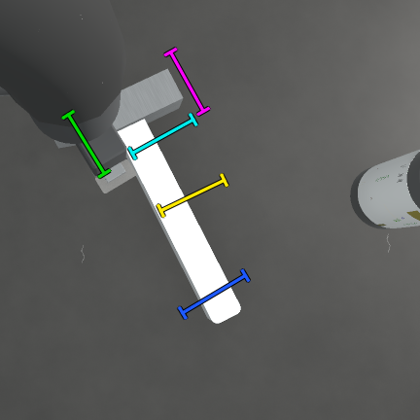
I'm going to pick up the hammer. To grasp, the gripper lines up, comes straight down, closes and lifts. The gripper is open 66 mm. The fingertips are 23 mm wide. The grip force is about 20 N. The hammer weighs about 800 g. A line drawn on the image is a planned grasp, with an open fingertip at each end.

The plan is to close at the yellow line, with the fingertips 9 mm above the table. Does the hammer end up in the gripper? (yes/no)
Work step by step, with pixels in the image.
Open fingertips: [160, 210] and [224, 180]
Way in: a finger hits the hammer at [156, 198].
Answer: no
